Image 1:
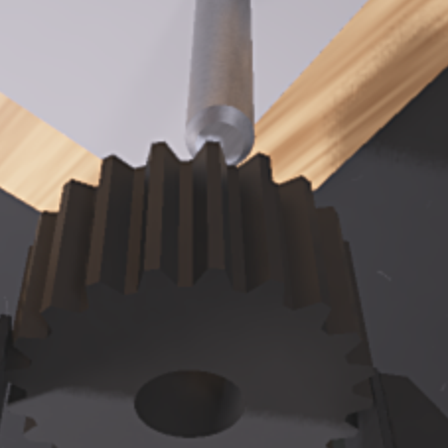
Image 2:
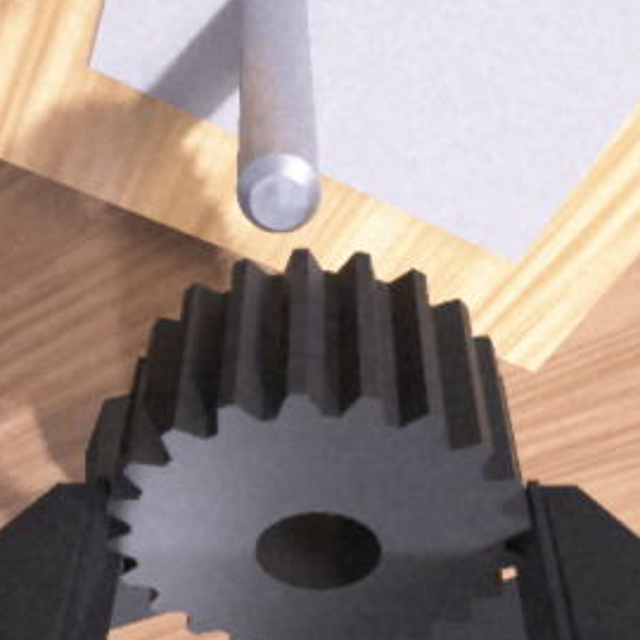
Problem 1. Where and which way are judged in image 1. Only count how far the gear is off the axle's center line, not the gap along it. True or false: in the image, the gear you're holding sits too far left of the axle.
True
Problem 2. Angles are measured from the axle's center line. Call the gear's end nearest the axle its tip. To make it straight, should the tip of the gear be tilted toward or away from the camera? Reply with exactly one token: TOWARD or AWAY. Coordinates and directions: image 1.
AWAY
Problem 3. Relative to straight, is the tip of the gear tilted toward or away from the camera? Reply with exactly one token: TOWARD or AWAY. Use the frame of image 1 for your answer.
TOWARD
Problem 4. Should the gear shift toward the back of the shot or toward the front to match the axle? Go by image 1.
Toward the back
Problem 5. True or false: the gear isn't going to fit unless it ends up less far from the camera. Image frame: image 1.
False
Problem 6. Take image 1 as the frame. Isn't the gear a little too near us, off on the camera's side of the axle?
Yes
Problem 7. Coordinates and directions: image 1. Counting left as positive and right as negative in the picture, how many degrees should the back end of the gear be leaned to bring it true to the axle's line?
2.1°
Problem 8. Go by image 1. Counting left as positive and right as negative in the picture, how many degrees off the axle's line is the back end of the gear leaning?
-2.1°
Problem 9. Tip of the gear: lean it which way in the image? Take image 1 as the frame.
Right
